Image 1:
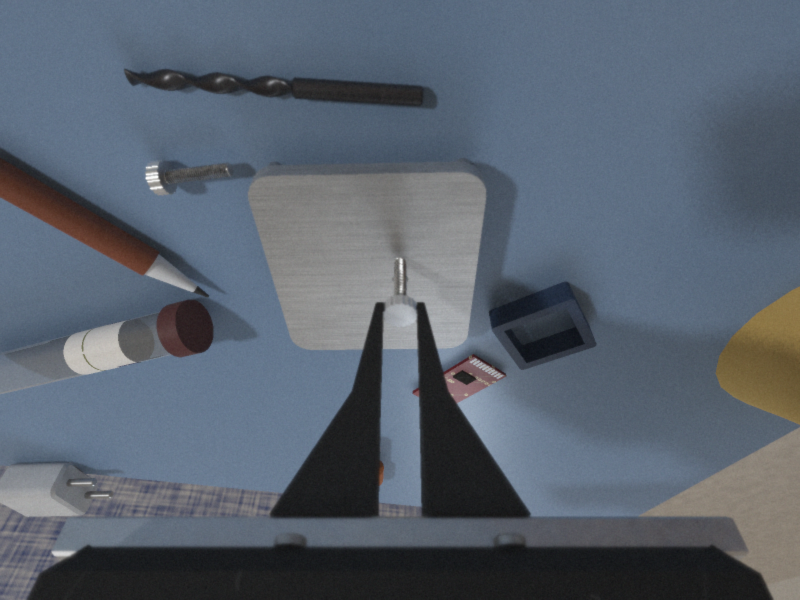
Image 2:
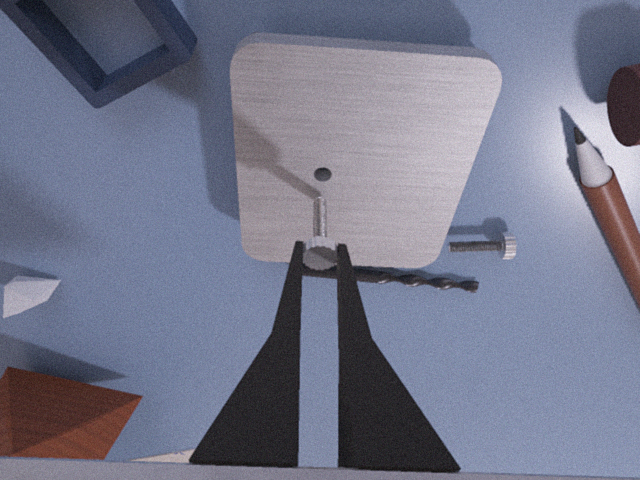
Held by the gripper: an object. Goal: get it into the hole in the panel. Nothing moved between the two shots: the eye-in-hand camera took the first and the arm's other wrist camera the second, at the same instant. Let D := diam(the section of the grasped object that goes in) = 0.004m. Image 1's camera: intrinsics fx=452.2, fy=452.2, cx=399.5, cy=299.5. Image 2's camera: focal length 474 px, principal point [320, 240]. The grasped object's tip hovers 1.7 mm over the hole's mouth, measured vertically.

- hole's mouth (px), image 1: [400, 279]
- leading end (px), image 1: [400, 262]
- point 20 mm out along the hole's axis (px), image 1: [400, 325]
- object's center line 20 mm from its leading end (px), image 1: [400, 309]
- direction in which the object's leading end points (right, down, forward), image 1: [0.00, -0.72, 0.70]
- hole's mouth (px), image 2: [322, 174]
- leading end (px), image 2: [320, 201]
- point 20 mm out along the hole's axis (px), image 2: [323, 223]
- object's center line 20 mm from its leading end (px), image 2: [319, 251]
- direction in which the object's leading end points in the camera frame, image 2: [0.00, -0.72, 0.70]
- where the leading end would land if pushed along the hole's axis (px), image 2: [320, 198]
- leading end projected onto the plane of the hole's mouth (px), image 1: [400, 258]
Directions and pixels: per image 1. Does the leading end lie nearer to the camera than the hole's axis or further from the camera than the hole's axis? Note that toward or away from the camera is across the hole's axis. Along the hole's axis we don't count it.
nearer
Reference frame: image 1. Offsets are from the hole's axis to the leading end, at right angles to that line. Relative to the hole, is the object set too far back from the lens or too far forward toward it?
Too far forward toward the lens, 8.9 mm.
